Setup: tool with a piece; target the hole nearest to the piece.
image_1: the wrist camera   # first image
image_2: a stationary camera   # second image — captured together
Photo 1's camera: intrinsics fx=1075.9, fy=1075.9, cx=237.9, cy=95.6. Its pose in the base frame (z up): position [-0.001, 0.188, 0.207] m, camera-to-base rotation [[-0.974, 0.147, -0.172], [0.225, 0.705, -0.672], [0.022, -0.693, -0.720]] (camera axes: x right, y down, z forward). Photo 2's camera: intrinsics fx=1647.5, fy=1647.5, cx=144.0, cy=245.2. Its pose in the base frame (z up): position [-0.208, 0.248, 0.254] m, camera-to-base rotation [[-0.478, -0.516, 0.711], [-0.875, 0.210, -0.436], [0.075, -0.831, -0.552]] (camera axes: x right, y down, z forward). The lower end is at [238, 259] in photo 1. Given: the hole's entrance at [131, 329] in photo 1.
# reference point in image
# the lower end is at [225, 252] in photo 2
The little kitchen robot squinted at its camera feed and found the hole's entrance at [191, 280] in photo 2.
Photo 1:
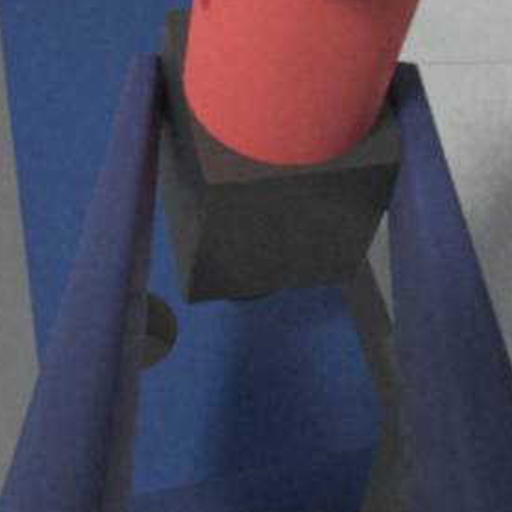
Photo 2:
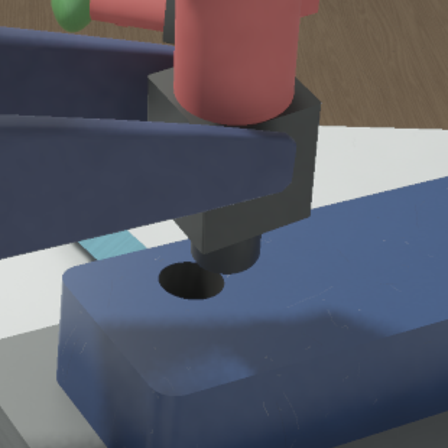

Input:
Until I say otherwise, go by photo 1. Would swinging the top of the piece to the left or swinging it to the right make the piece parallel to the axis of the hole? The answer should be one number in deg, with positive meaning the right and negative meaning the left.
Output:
-6
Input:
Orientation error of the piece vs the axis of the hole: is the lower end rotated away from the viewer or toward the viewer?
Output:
Away
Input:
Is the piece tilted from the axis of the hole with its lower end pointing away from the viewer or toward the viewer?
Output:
Away
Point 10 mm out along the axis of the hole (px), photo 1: [127, 284]
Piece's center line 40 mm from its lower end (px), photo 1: [294, 34]
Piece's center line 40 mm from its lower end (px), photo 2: [235, 52]
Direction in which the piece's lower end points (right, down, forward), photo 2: [-0.01, 0.76, 0.65]
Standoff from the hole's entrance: 14.8 mm
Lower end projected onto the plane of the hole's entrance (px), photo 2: [216, 323]
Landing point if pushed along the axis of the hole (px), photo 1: [235, 327]
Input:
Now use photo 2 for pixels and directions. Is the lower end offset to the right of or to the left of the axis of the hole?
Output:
Right
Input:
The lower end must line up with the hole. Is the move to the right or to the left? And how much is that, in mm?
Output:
Left, 5.2 mm
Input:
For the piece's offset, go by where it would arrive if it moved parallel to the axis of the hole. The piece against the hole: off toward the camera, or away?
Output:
toward the camera
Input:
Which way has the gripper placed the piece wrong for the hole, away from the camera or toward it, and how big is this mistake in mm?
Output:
Toward the camera, 12.2 mm.
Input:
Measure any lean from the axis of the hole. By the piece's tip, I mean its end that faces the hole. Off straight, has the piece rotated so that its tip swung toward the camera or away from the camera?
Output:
Away from the camera
